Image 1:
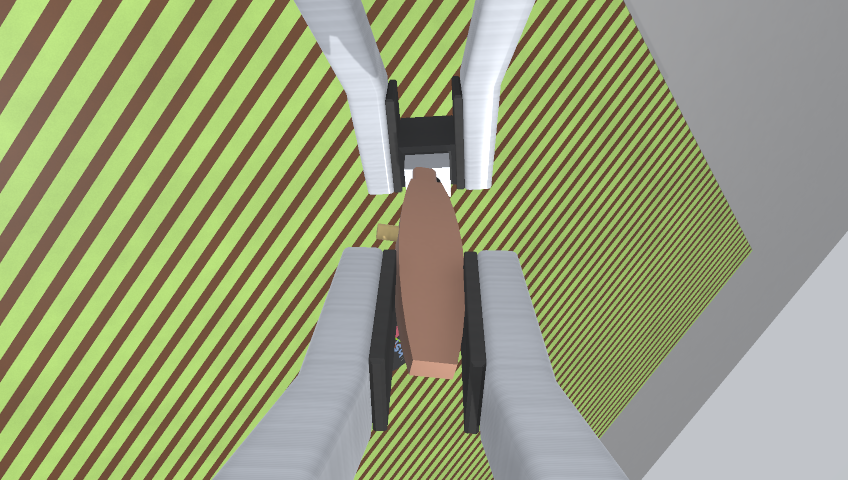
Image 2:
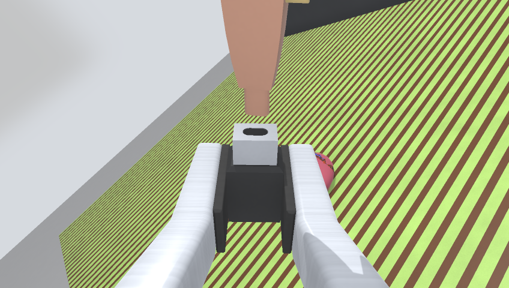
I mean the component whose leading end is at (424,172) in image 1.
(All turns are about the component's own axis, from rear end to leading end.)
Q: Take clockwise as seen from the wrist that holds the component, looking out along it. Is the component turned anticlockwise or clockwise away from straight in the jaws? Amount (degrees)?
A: 10° clockwise
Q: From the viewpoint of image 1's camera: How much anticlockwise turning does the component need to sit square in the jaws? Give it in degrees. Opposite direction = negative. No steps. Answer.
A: 10
